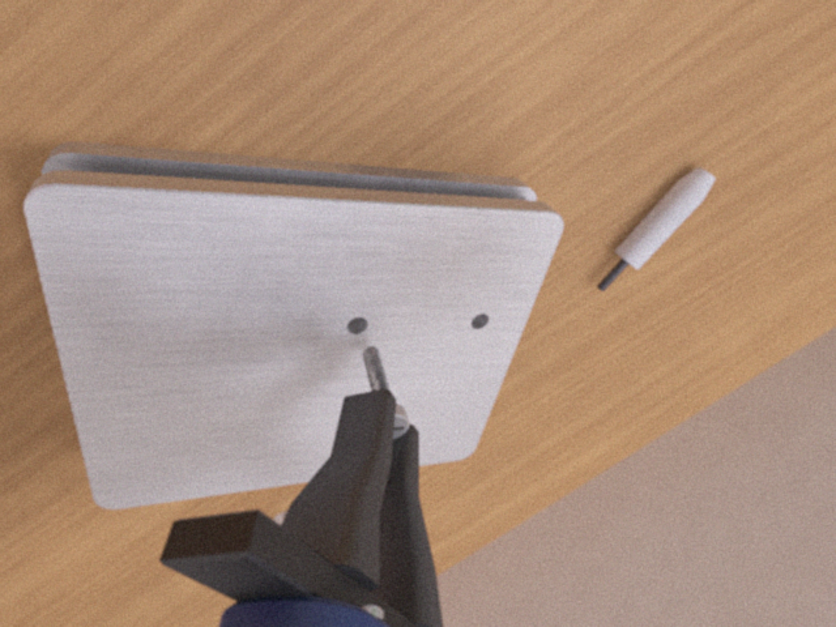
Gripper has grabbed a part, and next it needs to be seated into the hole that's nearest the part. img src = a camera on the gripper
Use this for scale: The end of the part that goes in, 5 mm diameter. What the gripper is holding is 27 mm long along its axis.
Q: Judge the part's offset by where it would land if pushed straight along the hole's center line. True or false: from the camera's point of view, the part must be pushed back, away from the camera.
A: False

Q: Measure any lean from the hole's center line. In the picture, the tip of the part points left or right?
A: right

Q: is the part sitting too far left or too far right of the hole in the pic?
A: too far right

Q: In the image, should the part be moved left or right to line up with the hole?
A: Left

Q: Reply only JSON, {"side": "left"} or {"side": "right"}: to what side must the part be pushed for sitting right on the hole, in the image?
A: {"side": "left"}
